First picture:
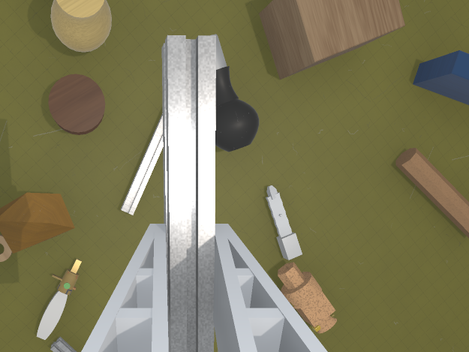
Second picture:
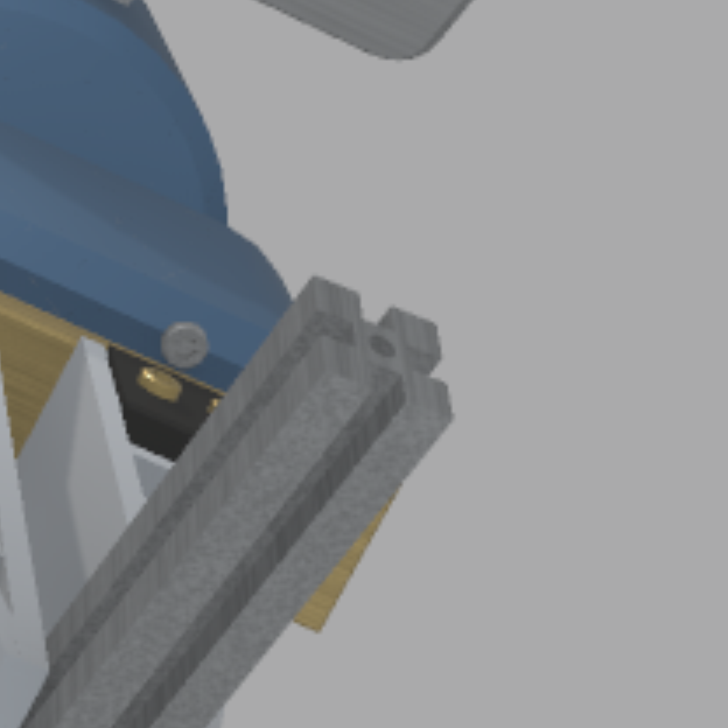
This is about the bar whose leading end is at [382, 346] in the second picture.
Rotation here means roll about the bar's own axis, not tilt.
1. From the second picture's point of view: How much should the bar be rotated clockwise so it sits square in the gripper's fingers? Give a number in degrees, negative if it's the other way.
+6

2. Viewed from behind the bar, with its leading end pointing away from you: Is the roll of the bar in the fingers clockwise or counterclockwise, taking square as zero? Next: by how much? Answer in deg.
clockwise, 6 degrees
